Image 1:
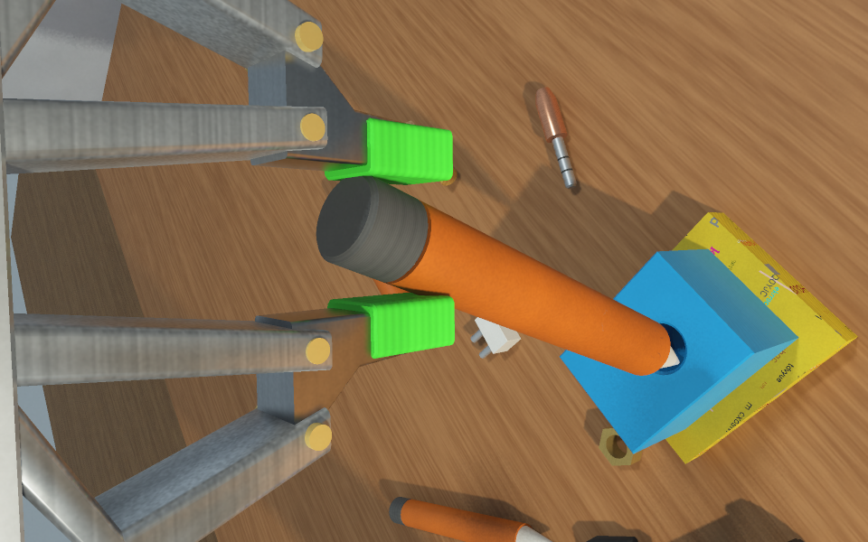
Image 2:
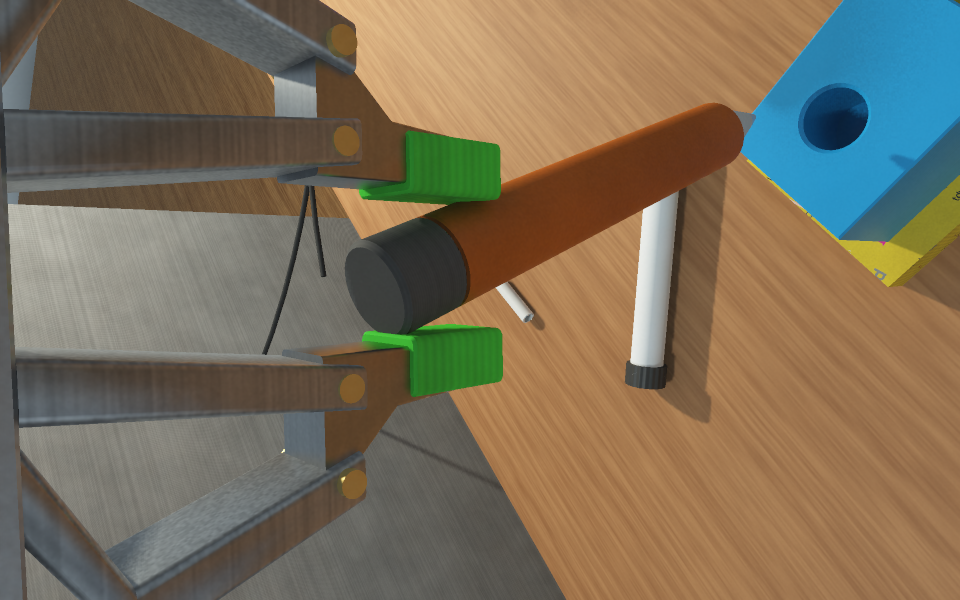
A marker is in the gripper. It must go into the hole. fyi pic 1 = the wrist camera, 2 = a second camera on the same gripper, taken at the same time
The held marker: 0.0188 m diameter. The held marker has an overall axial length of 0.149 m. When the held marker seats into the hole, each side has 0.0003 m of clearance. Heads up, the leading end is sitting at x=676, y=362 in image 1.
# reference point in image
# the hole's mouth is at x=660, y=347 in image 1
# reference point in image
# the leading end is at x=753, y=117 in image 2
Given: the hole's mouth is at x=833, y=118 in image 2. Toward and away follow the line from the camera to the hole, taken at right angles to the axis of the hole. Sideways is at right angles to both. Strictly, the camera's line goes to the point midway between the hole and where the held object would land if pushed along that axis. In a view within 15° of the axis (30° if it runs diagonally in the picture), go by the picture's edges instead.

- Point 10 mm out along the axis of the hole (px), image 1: x=647, y=351
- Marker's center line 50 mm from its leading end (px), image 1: x=604, y=330
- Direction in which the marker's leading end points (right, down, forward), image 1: [0.69, 0.29, 0.66]
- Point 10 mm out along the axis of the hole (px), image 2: x=820, y=114
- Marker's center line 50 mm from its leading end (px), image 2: x=668, y=156
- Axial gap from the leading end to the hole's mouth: 19.8 mm
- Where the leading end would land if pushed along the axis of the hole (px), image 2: x=780, y=125
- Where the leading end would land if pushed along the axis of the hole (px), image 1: x=701, y=354
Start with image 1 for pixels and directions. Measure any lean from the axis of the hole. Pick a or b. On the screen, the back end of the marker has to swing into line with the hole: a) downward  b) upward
a
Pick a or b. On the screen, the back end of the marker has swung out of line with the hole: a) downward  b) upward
b
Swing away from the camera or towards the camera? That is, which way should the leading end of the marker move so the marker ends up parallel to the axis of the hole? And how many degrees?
Towards, 8 degrees
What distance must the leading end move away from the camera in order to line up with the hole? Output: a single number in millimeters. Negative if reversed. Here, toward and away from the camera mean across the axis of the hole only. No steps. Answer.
15.0
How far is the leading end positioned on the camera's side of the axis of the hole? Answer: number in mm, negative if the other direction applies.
15.0
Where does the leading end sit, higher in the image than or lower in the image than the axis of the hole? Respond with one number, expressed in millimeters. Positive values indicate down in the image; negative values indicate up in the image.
6.7
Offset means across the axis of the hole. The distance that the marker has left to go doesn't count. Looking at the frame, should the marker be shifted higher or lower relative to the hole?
Higher
